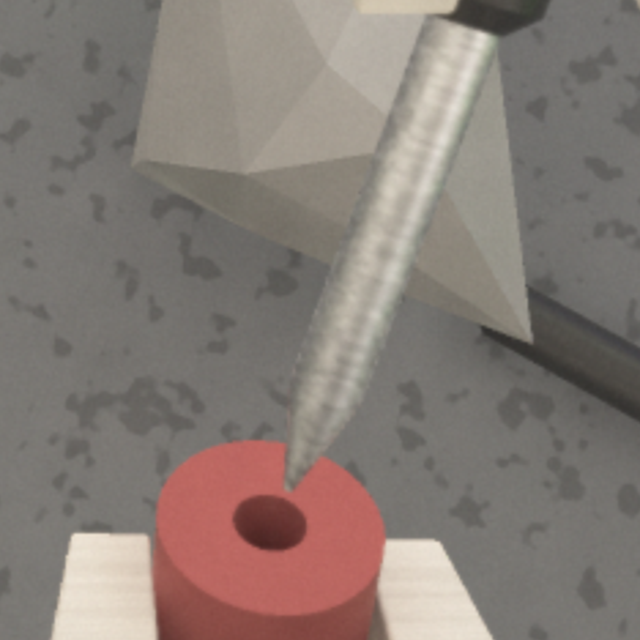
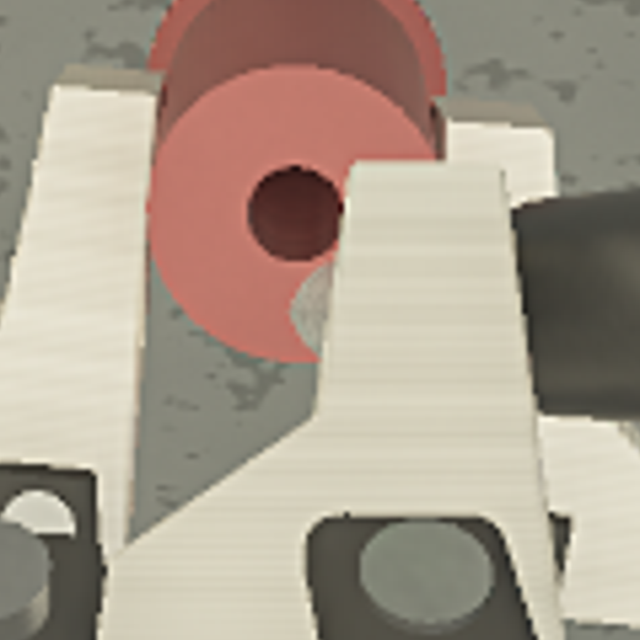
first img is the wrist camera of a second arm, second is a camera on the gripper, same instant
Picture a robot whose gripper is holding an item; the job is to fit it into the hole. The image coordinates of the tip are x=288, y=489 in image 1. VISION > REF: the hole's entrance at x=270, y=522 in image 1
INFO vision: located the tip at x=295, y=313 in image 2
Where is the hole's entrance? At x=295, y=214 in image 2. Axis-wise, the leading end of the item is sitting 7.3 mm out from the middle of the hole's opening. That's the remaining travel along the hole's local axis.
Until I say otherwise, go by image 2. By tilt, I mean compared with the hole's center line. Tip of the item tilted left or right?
Left

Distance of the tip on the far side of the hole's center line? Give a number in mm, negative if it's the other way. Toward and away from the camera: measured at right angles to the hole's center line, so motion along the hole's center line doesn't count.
+3

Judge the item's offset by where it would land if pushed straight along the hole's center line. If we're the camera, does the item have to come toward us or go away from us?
toward us

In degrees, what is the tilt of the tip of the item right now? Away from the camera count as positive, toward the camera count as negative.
+19°

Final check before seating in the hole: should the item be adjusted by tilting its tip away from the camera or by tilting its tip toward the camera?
It should be adjusted by tilting its tip 19° toward the camera.

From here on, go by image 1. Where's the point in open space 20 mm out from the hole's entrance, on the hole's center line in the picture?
x=296, y=325

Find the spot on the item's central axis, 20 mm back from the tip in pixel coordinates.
x=382, y=239

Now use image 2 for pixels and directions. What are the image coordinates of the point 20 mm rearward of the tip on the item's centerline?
x=419, y=310

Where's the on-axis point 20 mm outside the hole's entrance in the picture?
x=295, y=327

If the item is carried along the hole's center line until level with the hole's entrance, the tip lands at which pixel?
x=295, y=272

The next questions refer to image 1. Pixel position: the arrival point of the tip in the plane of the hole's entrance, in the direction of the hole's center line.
x=278, y=557

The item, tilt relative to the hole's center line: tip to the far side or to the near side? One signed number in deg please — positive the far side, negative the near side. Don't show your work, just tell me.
-23

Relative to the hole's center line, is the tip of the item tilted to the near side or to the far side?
near side
